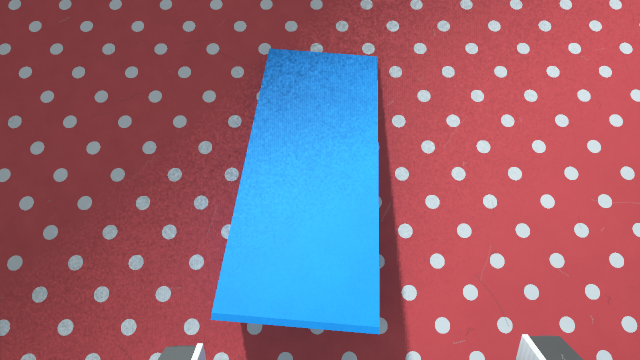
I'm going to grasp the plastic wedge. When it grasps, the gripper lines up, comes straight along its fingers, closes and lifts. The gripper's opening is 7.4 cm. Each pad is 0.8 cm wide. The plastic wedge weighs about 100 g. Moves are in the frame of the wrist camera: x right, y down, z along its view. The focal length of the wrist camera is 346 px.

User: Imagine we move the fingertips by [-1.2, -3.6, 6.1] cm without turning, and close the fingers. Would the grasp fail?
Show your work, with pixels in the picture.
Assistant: Open fingertips: [224, 193] and [404, 189]
Their height above the table: 0.7 cm
Way in: clear.
The fingers overlap it by 3.0 cm from their tips.
Width at the pads: 5.2 cm
Once gripped, the pads press on it about 5° from head-on.
Weight: about 100 g
Center of mass: [308, 204]
The pads can hold that.
Answer: No

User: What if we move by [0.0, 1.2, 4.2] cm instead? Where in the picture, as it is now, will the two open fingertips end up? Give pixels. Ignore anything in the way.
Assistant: [244, 328] and [451, 323]

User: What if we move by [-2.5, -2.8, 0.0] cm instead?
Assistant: [99, 234] and [412, 227]
